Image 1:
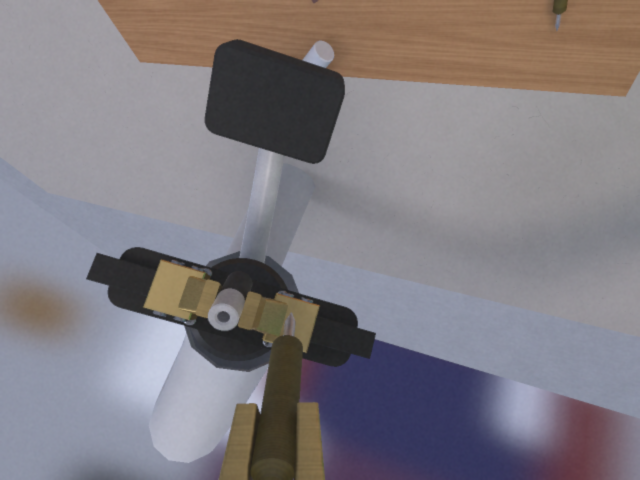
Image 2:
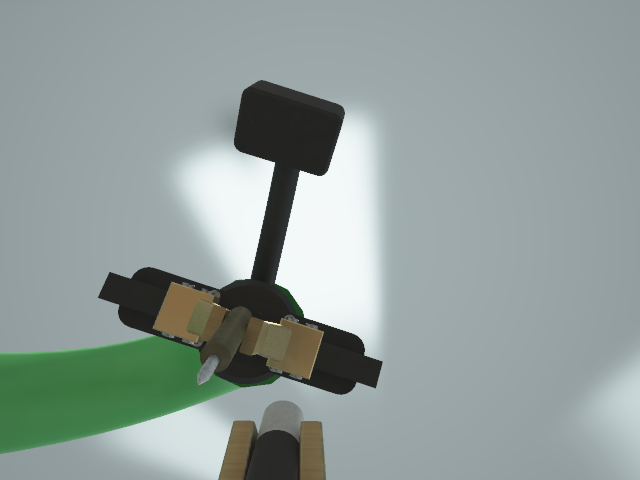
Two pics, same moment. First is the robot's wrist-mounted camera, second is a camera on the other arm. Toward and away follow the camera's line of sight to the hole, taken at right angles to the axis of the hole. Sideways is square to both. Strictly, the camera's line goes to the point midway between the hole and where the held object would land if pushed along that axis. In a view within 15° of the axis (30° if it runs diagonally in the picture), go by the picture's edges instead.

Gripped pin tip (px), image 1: (291, 313)
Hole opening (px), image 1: (223, 317)
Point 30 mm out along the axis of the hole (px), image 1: (190, 386)
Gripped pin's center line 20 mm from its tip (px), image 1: (285, 360)
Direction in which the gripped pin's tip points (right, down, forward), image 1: [0.00, -0.42, 0.91]
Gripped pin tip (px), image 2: (198, 384)
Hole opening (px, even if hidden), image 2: (283, 417)
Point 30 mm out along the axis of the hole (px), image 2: (295, 353)
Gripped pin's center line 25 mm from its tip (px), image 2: (224, 343)
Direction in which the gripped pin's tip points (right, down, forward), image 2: [0.01, 0.10, -0.99]
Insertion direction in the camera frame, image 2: [-0.03, 0.19, -0.98]
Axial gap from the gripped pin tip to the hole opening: 0 mm
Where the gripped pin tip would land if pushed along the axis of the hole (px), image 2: (197, 385)
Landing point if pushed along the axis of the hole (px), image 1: (291, 312)

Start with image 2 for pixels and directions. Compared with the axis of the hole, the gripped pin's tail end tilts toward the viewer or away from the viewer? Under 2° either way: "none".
Away

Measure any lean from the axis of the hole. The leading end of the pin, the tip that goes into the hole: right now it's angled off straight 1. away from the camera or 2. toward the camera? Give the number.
2

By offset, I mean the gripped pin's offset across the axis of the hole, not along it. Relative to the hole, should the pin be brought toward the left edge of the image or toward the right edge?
It should be brought toward the right edge.
